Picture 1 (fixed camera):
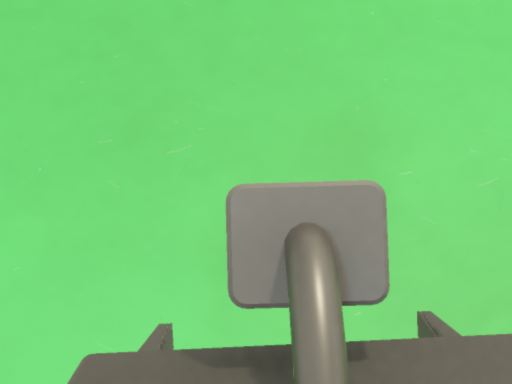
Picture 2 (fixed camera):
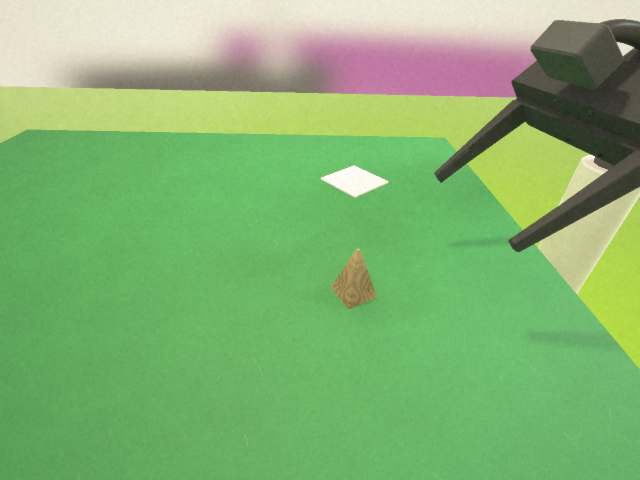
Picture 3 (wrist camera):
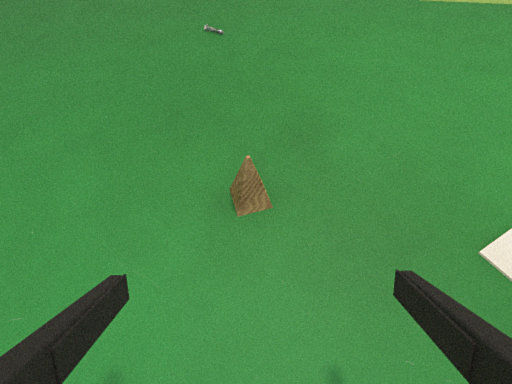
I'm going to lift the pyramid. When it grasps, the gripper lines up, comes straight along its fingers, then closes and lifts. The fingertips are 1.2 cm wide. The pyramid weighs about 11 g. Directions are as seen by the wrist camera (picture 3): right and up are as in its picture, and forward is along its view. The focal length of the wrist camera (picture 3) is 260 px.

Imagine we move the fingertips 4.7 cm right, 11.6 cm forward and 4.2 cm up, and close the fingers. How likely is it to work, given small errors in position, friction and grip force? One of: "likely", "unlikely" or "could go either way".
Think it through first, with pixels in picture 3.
Open fingertips: [249, 188] and [377, 186]
Their height above the table: 1.0 cm
Way in: a finger hits the pyramid at [242, 188].
Answer: unlikely
